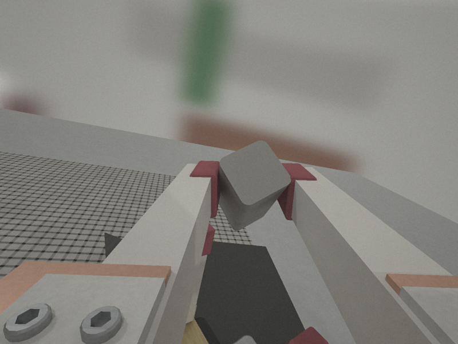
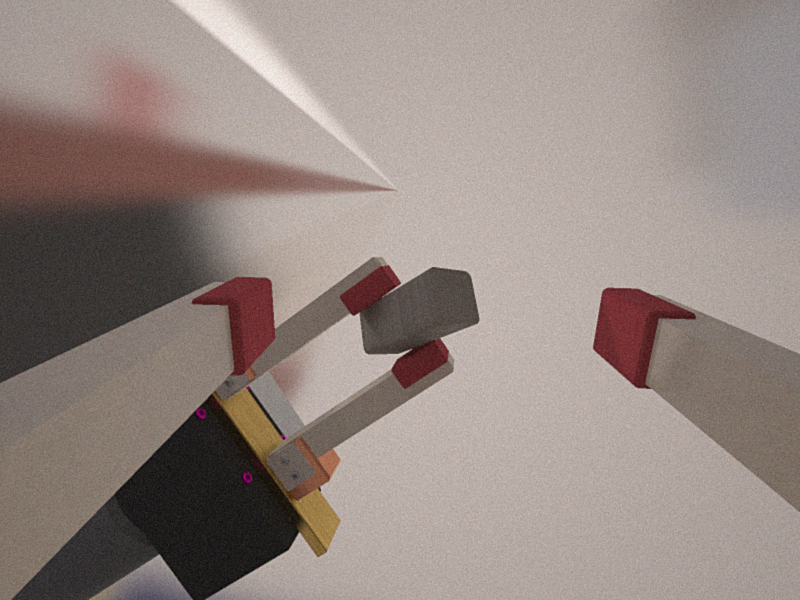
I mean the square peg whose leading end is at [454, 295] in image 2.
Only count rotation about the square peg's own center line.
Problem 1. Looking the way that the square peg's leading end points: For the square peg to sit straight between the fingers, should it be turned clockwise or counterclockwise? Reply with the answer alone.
Clockwise
